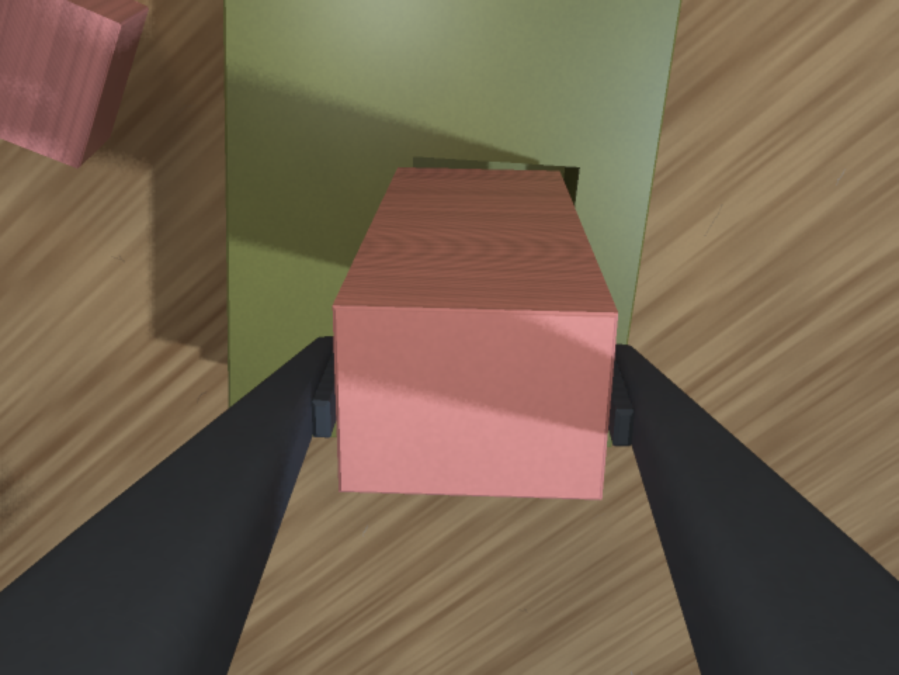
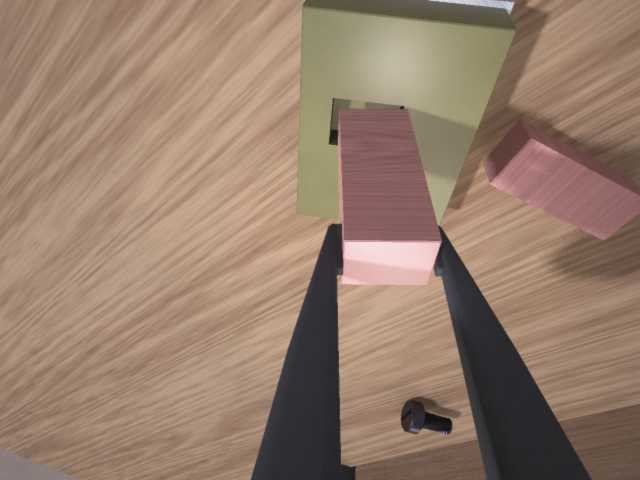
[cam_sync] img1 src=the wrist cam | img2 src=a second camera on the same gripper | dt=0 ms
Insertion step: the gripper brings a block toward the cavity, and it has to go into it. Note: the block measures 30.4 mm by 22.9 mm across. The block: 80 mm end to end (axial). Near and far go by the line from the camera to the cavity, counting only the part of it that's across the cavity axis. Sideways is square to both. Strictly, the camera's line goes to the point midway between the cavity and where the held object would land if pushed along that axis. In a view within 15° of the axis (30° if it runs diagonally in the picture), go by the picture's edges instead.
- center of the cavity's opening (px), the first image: [491, 224]
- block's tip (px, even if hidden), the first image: [476, 227]
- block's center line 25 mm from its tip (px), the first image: [475, 264]
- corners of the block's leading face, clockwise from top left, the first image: [400, 169], [557, 172], [550, 284], [400, 280]
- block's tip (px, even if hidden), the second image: [371, 130]
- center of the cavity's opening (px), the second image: [364, 126]
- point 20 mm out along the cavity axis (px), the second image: [362, 150]
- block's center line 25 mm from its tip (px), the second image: [375, 163]
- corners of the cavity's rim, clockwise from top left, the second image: [332, 97], [404, 106], [393, 152], [328, 144]
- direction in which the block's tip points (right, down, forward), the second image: [0.01, -0.73, 0.68]
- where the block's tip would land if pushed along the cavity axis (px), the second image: [371, 127]
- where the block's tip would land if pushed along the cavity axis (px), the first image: [475, 223]

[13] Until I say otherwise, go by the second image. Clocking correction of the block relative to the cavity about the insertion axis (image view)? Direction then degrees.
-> CW 3 deg

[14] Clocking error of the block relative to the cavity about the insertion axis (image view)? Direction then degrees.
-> CCW 3 deg

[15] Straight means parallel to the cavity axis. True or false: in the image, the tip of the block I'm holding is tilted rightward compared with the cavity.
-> False

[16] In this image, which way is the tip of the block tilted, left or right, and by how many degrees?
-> Left, 6 degrees

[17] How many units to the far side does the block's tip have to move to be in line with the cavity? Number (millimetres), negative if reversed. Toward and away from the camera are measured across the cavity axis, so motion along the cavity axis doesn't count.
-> 0

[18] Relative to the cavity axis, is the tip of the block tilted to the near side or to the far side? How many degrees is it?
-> 0°

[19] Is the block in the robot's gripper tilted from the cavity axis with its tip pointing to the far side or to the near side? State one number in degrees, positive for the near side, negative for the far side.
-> 0

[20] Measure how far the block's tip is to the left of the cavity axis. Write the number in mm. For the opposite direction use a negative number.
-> -3
